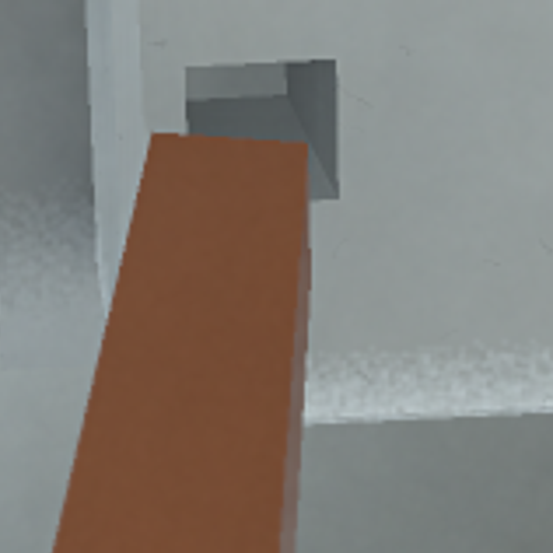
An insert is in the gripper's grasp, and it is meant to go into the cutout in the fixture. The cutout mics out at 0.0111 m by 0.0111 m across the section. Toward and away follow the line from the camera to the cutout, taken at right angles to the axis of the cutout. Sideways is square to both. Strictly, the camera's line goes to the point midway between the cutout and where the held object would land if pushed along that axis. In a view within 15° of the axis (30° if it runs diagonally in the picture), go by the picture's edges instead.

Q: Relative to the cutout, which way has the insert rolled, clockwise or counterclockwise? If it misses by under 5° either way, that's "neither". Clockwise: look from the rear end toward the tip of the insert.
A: neither

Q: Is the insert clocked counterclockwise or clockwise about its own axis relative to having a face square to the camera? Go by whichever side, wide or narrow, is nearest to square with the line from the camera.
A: Counterclockwise

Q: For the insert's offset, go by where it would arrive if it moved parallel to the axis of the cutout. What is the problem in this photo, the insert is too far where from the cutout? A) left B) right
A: A

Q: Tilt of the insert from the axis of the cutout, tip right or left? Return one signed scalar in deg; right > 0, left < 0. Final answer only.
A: 15.8

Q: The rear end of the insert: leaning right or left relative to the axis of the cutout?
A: Left

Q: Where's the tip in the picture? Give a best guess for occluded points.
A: (231,205)

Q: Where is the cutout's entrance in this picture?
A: (262,133)

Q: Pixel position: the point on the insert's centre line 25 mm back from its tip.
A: (193,470)

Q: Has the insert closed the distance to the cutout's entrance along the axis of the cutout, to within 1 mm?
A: No

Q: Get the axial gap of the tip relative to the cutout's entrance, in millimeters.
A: 9.8 mm

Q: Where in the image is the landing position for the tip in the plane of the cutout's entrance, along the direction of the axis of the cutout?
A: (206,138)

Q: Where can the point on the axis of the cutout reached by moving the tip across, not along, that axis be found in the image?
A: (291,200)
